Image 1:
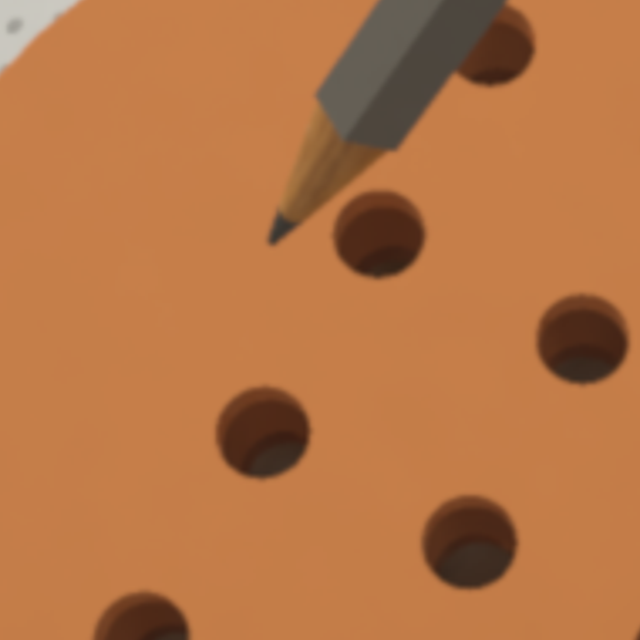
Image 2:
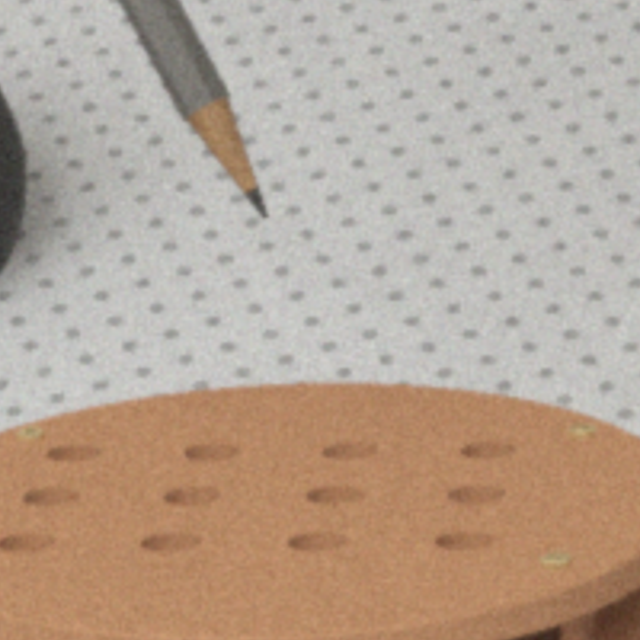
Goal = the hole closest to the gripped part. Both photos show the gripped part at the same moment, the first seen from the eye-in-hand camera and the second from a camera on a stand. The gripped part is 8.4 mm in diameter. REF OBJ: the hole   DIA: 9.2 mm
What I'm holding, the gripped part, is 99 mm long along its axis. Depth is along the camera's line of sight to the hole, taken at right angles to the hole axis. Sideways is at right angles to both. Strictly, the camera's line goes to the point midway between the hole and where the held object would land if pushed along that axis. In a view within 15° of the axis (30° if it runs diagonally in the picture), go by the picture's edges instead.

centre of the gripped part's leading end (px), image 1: [271, 241]
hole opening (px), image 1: [263, 432]
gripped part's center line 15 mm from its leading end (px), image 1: [346, 135]
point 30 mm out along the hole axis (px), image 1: [221, 350]
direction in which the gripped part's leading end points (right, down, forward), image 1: [-0.46, 0.52, 0.72]
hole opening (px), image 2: [317, 541]
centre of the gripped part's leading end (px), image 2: [265, 217]
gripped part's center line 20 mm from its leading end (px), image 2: [203, 101]
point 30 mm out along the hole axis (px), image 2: [308, 353]
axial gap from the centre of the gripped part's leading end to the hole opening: 50.1 mm
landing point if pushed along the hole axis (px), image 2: [281, 533]
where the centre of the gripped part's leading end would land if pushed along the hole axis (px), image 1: [331, 397]

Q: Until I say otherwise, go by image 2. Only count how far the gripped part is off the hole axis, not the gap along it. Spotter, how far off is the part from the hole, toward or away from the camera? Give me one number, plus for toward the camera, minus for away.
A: -4.9 mm

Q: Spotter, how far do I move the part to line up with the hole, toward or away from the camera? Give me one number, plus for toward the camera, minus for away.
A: +4.9 mm

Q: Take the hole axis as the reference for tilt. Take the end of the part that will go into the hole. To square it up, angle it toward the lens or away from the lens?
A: Away from the lens

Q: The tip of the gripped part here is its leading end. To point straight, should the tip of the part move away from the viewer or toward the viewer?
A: away

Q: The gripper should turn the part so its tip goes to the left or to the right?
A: So the tip goes to the left.

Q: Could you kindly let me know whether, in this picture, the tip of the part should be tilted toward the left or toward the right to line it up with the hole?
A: The tip should be tilted toward the left.
